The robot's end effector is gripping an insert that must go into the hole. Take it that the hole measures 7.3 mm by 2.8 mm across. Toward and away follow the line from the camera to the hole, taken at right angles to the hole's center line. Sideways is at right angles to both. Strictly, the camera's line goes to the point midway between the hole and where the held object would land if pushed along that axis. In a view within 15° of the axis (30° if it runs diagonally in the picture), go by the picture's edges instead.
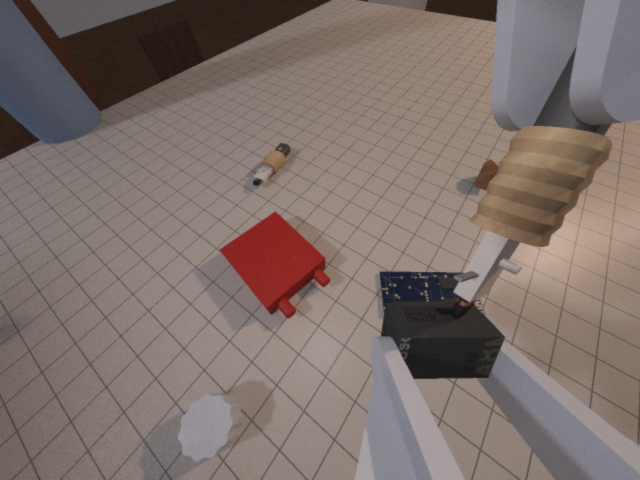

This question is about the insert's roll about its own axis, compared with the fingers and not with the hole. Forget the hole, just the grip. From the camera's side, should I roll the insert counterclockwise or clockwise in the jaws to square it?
clockwise

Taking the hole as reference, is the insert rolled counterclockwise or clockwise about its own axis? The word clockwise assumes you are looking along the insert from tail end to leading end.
counterclockwise

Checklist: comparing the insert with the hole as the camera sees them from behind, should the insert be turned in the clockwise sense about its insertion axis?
Yes

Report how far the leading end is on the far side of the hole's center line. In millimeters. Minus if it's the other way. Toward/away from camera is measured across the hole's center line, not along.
-2.3

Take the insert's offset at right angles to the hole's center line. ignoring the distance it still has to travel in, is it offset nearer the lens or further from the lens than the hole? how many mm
nearer the lens, 2.3 mm

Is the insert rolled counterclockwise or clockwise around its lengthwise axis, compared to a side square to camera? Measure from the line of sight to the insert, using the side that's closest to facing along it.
clockwise

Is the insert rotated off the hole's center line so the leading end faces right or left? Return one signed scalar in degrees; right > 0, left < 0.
-11

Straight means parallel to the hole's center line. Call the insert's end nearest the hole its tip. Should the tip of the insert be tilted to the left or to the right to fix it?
The tip should be tilted to the right.

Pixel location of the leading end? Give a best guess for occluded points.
[457, 316]

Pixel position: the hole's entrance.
[450, 310]

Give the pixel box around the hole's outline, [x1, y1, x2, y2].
[434, 306, 468, 313]

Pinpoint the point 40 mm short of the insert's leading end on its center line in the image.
[560, 142]

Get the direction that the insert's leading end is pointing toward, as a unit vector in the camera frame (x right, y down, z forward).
[-0.24, 0.89, 0.38]

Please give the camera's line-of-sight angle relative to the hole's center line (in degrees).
57°

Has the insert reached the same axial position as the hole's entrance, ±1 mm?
yes

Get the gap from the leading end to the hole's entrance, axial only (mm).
0.5 mm

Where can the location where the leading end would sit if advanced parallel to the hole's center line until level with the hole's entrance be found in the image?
[456, 317]

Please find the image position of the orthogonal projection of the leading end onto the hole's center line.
[451, 308]
